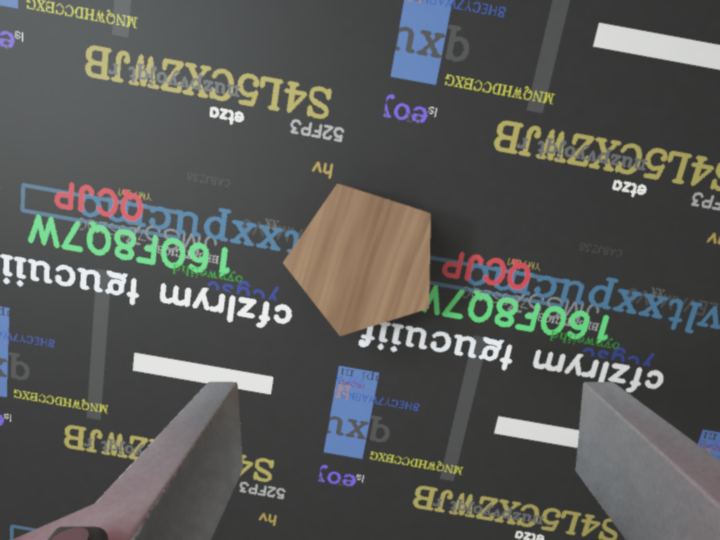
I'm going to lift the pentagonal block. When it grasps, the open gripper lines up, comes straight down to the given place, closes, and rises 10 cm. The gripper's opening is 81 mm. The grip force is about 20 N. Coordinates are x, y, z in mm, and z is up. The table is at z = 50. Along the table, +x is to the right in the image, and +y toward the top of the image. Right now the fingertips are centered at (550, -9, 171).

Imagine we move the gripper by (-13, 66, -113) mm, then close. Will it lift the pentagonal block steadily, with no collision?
No

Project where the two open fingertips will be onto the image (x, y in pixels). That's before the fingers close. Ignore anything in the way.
(275, 167) and (450, 166)

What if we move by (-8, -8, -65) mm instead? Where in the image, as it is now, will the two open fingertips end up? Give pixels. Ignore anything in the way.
(268, 356) and (476, 356)

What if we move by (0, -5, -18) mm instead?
(259, 409) and (548, 410)
